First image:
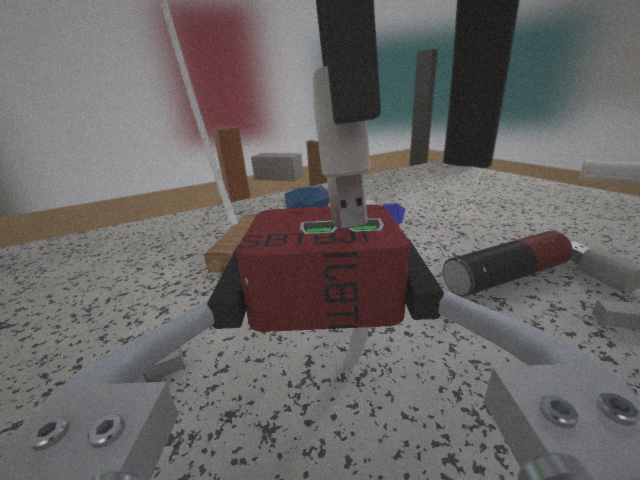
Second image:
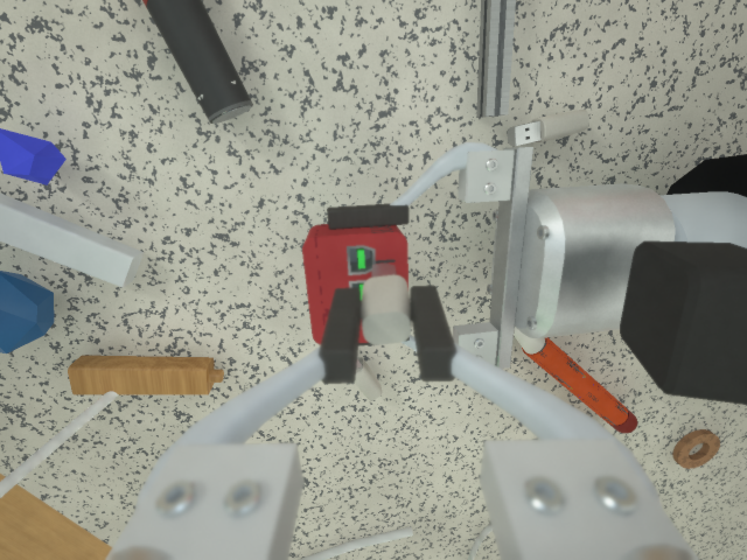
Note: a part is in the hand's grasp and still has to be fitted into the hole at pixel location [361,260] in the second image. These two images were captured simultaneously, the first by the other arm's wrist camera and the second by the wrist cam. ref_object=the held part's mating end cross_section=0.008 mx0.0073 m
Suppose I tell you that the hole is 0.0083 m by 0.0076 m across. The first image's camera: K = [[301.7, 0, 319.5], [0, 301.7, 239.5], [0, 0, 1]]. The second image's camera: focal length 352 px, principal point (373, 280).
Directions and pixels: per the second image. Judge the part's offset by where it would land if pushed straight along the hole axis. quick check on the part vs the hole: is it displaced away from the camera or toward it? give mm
away from the camera, 5.9 mm
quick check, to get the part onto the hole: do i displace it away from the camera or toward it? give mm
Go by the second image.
toward the camera, 5.9 mm
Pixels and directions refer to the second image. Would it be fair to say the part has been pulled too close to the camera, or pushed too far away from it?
pushed
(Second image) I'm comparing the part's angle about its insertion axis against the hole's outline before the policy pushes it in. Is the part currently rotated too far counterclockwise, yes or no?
Yes.
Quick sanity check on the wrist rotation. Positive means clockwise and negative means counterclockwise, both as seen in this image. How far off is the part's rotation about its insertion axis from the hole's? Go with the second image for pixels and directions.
-5°
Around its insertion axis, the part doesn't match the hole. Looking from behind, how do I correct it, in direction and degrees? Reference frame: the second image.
Clockwise by 5°
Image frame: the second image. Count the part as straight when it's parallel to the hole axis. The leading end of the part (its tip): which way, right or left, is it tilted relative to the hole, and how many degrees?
Right, 7°
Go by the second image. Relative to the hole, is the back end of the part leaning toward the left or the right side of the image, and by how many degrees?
Toward the left side, 7 degrees
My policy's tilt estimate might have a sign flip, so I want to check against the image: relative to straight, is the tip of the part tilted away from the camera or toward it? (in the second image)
The tip is tilted toward the camera.
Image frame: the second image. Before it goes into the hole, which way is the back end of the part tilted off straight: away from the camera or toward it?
The back end is tilted 3° away from the camera.
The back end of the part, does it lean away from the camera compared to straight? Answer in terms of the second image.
Yes
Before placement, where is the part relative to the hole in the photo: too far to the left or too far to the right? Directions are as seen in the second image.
It's too far to the right.
